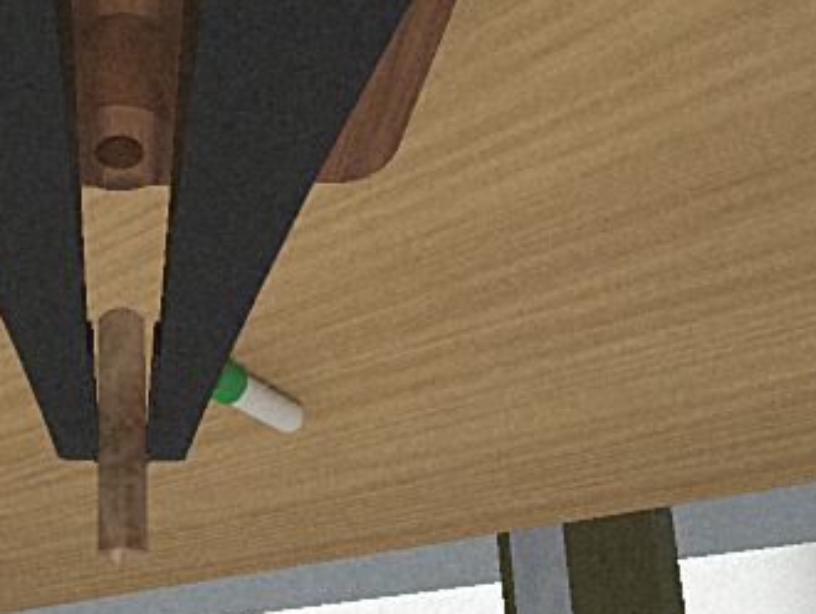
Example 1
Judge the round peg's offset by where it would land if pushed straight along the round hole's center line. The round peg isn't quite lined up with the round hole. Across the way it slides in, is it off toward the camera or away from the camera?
toward

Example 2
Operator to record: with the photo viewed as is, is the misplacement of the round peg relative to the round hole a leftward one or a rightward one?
Rightward
